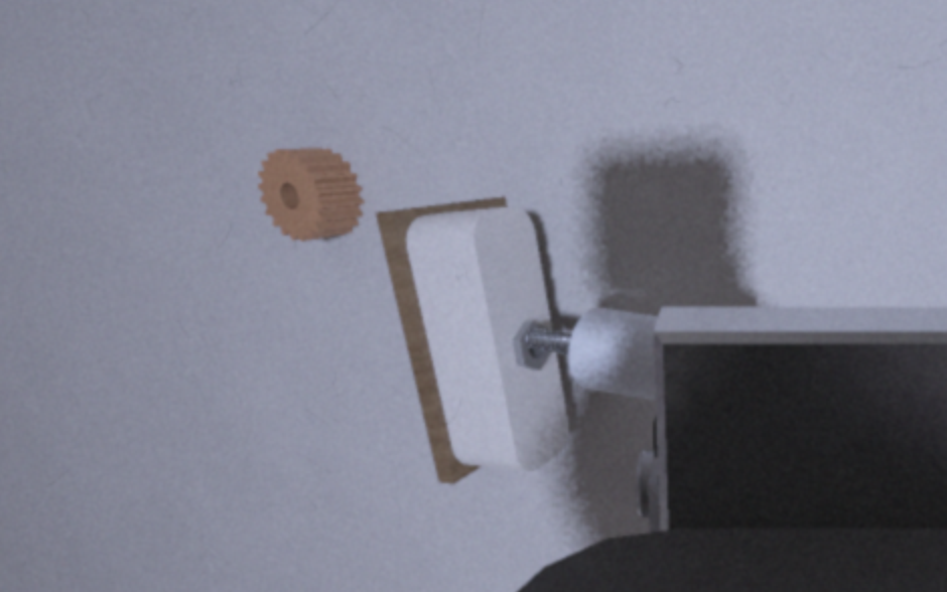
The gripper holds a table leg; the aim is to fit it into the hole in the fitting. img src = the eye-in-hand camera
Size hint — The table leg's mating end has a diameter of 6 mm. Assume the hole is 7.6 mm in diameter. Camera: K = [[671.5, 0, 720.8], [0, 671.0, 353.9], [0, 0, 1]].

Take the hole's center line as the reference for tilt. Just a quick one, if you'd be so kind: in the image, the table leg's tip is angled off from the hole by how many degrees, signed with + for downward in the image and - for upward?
-7°

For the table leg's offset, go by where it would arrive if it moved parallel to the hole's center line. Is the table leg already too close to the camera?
Yes

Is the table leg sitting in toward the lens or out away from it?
in

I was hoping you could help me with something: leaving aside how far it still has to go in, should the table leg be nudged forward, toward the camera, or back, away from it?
back

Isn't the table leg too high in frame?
Yes

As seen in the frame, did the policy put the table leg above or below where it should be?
Above

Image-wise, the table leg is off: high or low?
High
